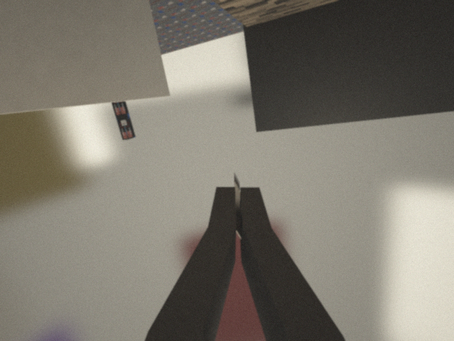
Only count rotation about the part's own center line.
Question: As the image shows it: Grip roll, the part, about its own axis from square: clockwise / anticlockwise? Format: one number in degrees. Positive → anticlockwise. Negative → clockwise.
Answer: 25
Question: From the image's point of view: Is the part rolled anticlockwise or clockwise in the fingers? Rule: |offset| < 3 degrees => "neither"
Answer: Anticlockwise
